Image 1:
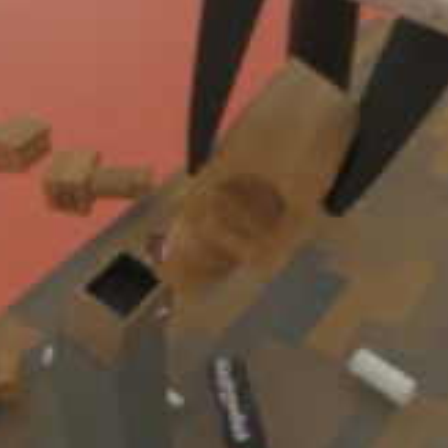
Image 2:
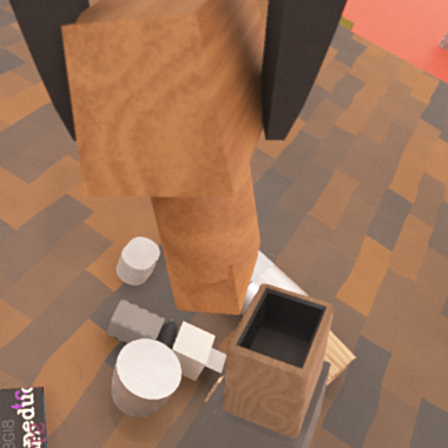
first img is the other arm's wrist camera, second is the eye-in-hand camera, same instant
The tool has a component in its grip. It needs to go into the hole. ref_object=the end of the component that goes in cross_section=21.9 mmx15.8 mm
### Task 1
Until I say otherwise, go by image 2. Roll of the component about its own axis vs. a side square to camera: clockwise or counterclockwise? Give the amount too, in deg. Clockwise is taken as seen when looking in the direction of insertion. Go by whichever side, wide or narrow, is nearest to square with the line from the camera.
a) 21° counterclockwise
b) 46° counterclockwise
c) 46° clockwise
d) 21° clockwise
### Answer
d
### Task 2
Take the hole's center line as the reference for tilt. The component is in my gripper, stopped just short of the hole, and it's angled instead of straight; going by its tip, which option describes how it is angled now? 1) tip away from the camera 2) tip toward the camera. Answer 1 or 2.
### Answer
2
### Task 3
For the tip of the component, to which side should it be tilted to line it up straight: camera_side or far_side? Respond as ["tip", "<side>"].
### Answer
["tip", "far_side"]
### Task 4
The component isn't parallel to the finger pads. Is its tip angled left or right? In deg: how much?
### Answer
10° right
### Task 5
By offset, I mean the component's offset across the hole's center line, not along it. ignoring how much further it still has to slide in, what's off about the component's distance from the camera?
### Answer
it's too close
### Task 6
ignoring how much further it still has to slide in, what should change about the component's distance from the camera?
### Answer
make it farther
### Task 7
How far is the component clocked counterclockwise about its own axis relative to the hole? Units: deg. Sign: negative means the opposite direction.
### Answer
9
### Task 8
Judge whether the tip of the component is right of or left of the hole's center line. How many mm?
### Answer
17.2 mm left
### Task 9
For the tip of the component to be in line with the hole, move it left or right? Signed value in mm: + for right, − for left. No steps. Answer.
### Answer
17.2
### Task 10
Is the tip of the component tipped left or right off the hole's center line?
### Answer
Right
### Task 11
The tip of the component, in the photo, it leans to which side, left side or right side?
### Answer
right
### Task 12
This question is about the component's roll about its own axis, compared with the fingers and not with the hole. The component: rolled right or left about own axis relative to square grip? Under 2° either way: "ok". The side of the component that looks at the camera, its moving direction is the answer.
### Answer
Left
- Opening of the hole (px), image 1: [125, 282]
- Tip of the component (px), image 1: [187, 267]
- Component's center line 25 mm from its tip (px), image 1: [223, 223]
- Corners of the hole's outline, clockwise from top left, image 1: [85, 288], [124, 251], [162, 277], [125, 316]
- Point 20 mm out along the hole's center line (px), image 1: [137, 243]
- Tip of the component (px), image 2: [219, 284]
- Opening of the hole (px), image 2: [282, 325]
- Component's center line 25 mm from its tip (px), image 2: [203, 200]
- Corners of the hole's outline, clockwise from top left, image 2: [267, 289], [323, 307], [300, 365], [239, 343]
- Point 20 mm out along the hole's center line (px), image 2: [290, 268]
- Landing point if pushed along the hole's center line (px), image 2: [217, 325]
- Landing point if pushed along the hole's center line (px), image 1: [176, 295]
